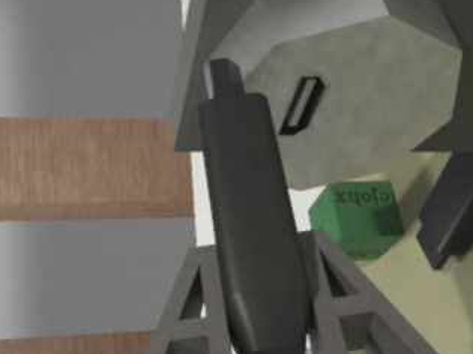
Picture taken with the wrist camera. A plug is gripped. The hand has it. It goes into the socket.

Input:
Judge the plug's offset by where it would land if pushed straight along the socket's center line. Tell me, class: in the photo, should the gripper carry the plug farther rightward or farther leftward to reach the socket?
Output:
It should carry it farther rightward.

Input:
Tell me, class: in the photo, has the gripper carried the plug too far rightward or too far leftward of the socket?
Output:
It has carried it too far leftward.

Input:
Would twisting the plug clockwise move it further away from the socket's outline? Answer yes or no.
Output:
No

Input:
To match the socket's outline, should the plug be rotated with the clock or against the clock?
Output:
with

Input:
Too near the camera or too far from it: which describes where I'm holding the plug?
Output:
Too near the camera.

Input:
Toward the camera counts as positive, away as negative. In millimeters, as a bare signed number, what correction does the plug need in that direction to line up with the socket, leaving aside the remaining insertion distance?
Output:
-10

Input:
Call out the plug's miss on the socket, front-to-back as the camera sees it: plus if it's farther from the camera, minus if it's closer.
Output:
-10 mm
